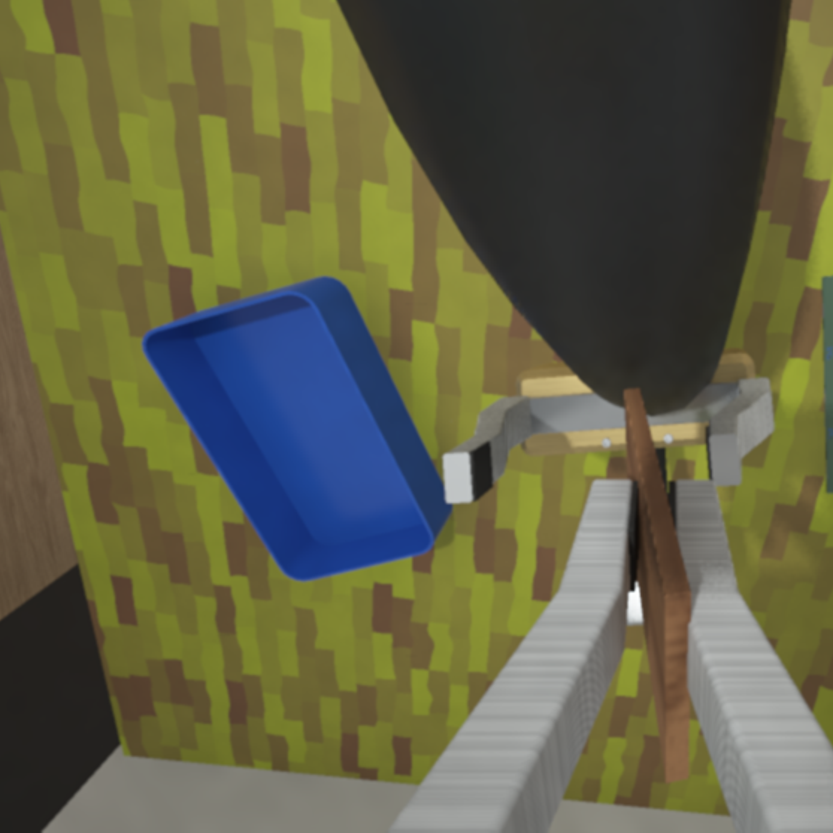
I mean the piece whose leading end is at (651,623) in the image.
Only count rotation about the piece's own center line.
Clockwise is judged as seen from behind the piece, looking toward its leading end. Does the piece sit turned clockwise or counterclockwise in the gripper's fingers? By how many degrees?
counterclockwise, 11°
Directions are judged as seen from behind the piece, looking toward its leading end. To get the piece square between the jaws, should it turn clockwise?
yes
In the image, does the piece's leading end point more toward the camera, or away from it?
away
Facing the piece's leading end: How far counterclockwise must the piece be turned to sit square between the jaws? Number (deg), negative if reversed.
+11
